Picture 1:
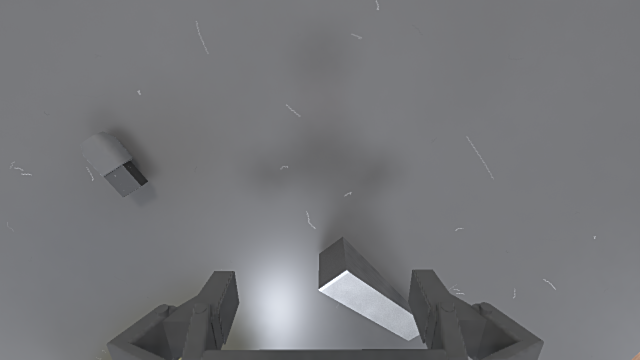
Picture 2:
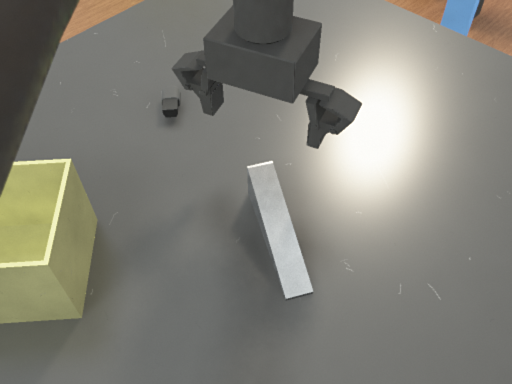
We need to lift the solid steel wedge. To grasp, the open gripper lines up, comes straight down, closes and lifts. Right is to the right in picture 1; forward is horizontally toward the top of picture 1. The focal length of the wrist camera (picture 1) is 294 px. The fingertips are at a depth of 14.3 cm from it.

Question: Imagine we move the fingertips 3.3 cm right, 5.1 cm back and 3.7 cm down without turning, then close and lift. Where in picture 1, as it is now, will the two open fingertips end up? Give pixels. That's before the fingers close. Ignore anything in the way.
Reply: (308, 307) and (434, 307)

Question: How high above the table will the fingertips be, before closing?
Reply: 2.6 cm

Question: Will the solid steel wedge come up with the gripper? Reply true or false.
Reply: false

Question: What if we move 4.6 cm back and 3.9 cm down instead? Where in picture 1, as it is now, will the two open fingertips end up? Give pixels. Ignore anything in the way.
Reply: (259, 299) and (385, 298)

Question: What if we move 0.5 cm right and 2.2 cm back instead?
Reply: (252, 320) and (415, 319)

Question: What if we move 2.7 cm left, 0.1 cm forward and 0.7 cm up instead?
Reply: (173, 297) and (355, 296)

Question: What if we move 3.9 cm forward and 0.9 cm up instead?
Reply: (221, 228) and (427, 226)

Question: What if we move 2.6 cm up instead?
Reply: (219, 334) and (428, 333)

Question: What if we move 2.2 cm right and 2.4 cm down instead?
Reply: (287, 257) and (437, 255)

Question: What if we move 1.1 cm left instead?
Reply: (213, 287) and (386, 286)

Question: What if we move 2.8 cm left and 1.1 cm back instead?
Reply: (183, 304) and (350, 303)
